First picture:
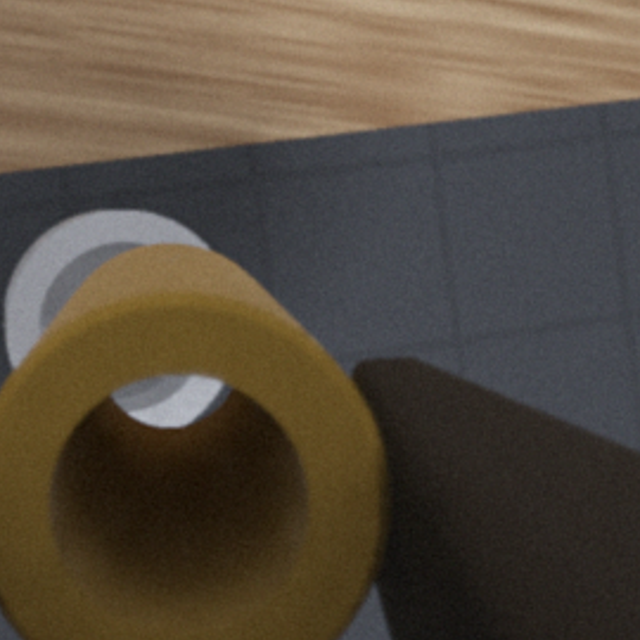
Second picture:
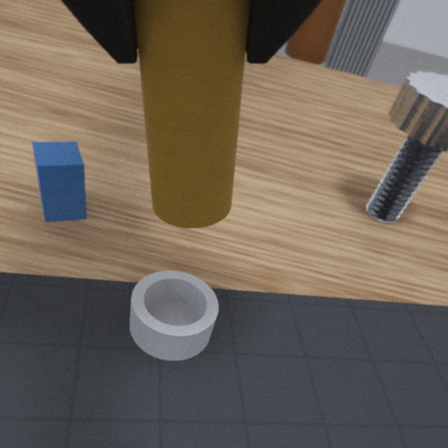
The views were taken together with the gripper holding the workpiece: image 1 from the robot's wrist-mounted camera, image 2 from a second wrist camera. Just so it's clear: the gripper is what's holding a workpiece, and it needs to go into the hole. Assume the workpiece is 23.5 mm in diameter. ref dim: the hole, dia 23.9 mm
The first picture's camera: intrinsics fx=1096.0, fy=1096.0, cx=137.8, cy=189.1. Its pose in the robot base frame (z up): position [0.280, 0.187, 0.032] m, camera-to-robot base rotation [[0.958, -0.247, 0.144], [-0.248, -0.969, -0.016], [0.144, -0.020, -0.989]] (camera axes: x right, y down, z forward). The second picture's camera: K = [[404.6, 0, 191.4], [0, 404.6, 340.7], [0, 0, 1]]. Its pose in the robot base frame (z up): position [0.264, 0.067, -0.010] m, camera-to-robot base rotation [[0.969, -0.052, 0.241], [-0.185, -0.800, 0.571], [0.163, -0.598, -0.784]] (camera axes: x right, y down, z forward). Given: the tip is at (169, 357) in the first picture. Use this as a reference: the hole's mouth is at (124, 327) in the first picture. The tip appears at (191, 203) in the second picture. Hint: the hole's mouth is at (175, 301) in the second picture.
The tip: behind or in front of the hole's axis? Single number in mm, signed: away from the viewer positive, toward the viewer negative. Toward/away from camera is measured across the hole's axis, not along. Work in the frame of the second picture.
1

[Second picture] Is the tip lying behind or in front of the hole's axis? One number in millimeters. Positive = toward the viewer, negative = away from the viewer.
-1

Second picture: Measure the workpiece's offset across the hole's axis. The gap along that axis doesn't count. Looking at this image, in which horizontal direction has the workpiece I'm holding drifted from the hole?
To the left.

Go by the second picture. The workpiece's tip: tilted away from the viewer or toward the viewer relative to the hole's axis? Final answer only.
away

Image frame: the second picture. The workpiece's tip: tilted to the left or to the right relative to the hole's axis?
right

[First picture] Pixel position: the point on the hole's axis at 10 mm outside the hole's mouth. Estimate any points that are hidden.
(134, 335)

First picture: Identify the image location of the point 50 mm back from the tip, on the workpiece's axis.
(178, 493)

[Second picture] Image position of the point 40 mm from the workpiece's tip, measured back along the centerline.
(191, 42)

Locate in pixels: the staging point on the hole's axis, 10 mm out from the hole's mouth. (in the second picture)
(179, 282)

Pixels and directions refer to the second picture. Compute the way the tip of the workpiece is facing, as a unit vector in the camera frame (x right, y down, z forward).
[0.00, 0.60, 0.80]

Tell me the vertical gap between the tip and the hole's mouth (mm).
41 mm

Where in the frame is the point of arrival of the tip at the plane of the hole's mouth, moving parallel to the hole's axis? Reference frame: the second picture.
(173, 298)

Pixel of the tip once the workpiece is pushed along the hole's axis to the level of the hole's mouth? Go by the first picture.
(118, 318)
